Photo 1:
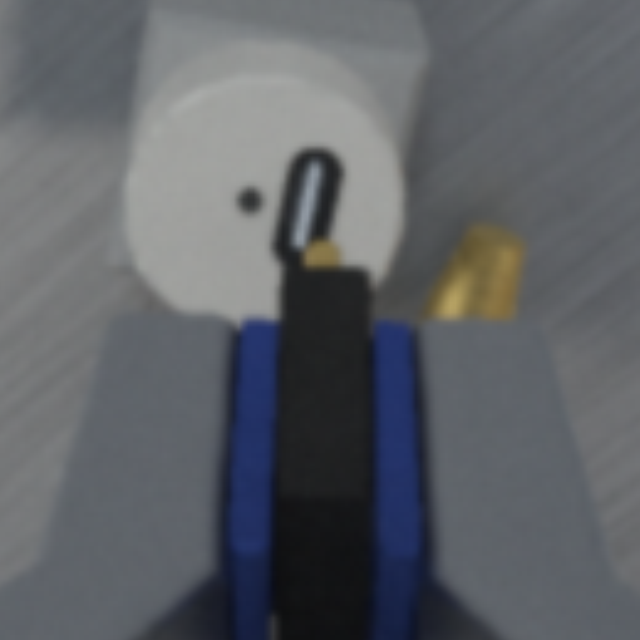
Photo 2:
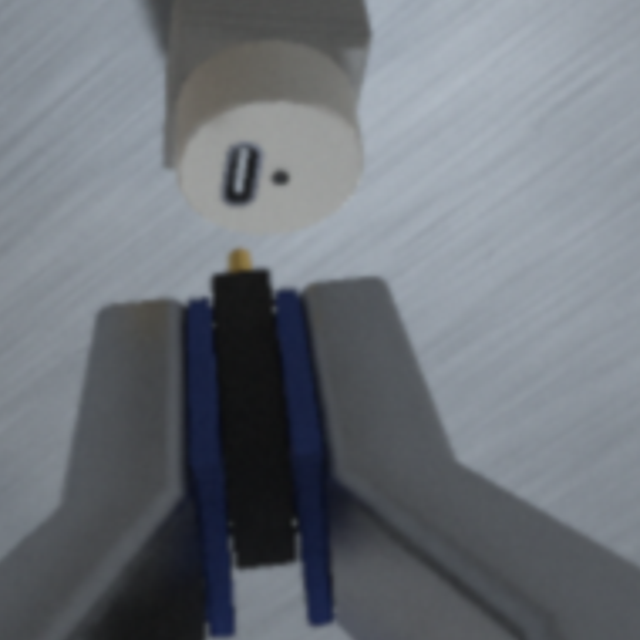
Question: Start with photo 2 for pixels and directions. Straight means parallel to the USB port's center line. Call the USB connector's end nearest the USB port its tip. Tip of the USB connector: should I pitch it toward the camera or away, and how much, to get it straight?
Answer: Toward, 12°
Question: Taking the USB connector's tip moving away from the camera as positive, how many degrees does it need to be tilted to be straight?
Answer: -12°
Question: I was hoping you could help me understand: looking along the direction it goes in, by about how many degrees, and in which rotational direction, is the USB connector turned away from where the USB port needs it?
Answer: 10° counterclockwise
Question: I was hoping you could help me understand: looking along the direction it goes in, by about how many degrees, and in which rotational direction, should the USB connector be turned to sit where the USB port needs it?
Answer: 10° clockwise
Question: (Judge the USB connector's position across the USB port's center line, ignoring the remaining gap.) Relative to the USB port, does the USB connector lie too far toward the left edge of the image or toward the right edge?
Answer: It lies too far toward the left edge.
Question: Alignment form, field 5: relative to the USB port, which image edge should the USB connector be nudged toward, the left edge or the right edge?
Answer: Right edge
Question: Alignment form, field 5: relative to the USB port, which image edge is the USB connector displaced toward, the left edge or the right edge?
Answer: Left edge
